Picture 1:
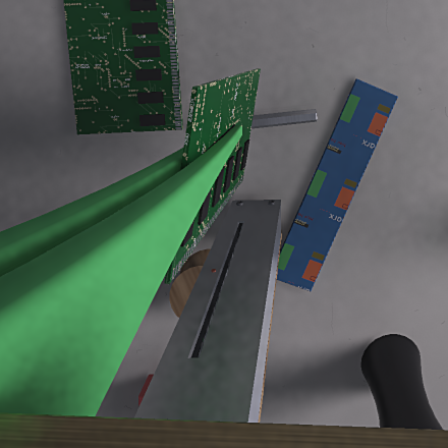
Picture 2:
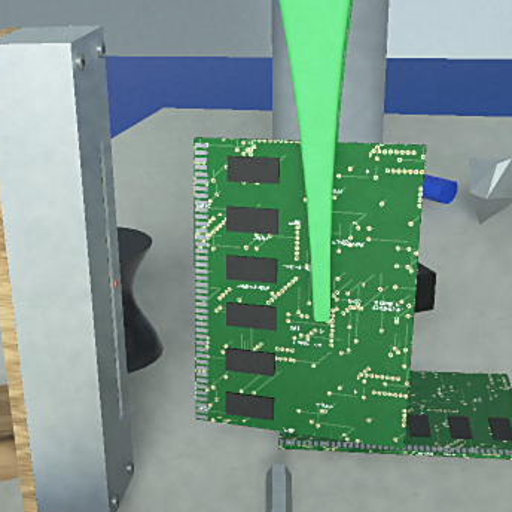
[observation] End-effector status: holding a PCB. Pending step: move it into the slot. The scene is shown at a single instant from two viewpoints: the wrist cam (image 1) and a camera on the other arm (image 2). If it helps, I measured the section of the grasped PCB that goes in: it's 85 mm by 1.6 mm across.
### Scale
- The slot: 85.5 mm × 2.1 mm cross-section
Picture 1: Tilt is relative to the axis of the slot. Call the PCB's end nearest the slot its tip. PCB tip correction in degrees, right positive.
9
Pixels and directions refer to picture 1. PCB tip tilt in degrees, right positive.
-9
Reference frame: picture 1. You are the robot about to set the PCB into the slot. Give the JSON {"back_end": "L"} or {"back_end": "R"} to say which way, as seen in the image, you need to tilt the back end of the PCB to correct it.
{"back_end": "L"}
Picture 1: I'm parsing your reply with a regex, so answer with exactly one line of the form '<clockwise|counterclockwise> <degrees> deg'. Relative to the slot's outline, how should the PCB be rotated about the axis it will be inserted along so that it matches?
counterclockwise 5 deg
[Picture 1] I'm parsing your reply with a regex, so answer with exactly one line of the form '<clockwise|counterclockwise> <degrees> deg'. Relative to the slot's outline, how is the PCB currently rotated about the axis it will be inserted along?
clockwise 5 deg
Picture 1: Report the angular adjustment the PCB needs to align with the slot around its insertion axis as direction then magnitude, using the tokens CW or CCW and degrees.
CCW 5
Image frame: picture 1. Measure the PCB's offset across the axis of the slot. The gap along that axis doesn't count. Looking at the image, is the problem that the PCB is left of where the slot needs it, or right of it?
It's left of it.
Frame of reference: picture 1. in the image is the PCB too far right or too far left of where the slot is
too far left
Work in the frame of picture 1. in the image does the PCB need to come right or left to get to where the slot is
right
